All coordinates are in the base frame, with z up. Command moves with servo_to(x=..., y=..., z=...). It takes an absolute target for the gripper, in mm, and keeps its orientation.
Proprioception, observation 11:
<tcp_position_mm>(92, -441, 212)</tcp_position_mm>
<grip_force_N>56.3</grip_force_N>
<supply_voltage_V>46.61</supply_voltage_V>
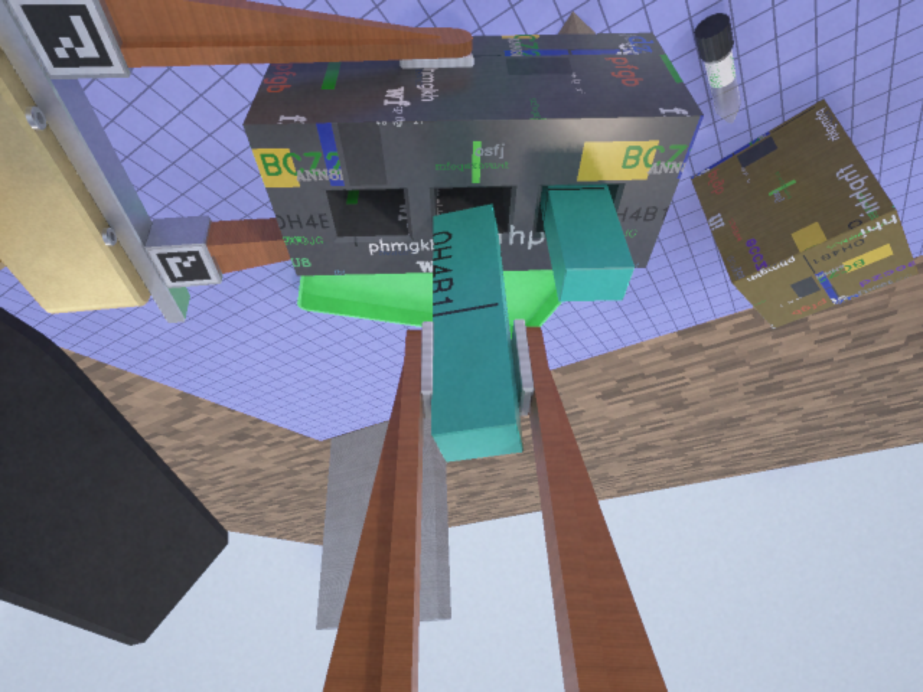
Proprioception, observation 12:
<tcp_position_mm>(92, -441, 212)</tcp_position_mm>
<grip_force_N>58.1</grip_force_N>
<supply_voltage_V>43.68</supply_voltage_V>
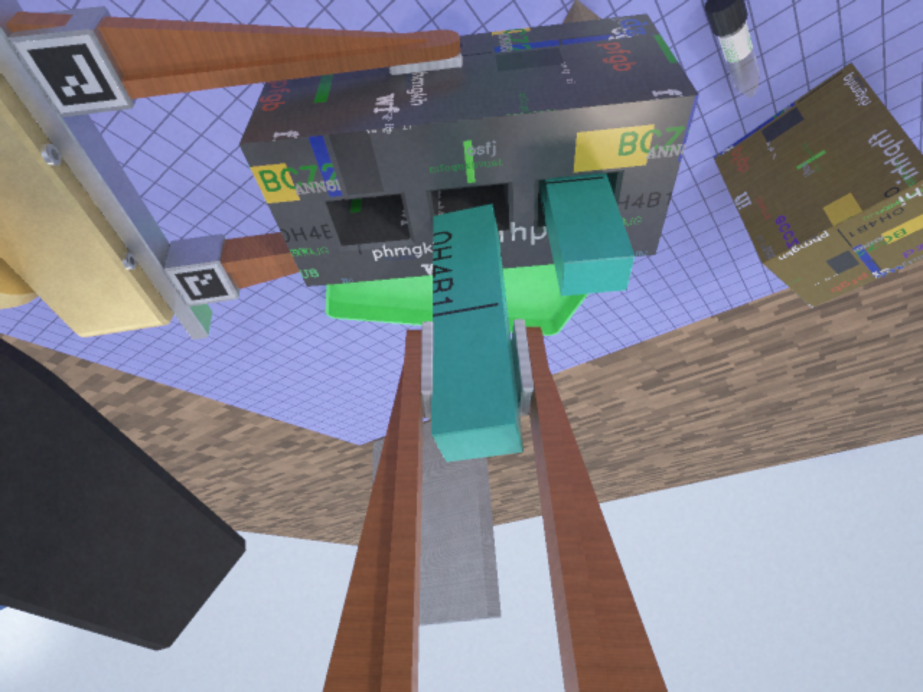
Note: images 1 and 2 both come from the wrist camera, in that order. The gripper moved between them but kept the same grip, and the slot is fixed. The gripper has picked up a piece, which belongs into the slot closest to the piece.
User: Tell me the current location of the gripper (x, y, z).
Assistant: (92, -441, 212)
